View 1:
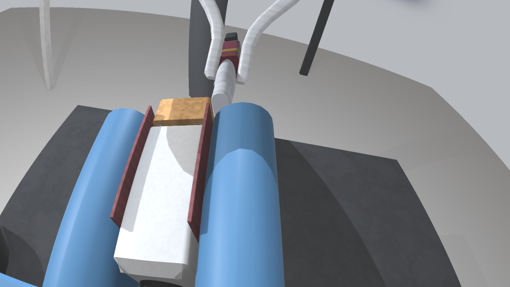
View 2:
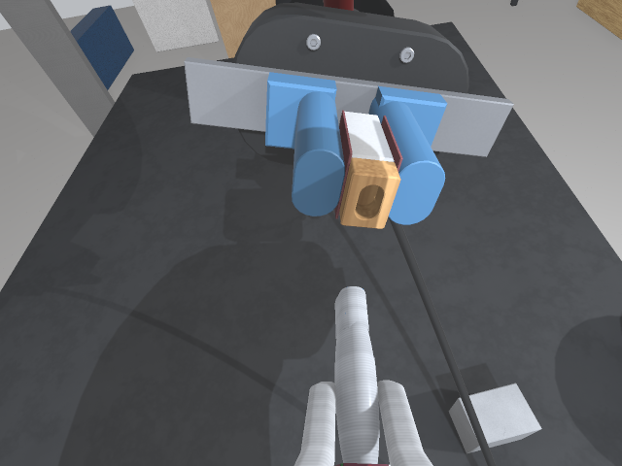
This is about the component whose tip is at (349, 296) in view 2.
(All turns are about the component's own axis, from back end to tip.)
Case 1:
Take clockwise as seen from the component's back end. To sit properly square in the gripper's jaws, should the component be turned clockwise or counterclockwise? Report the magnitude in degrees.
counterclockwise, 17 degrees
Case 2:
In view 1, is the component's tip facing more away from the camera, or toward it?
toward
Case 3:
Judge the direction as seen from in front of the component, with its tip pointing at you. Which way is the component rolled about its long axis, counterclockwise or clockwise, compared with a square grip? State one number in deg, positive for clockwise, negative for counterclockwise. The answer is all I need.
-17
